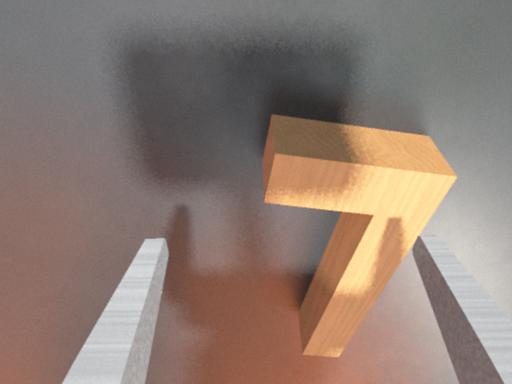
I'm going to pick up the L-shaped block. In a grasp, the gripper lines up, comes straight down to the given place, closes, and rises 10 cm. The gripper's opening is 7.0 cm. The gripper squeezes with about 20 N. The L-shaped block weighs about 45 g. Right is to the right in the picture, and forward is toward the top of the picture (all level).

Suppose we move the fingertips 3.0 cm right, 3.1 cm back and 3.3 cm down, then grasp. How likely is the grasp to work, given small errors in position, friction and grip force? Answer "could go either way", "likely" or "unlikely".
likely

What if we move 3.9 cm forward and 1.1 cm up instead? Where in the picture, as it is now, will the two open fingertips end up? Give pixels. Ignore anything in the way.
(123, 154) and (493, 151)

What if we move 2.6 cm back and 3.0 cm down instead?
(191, 230) and (370, 228)

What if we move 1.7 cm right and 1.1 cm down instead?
(230, 217) and (459, 215)

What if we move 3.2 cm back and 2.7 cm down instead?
(192, 247) and (368, 245)
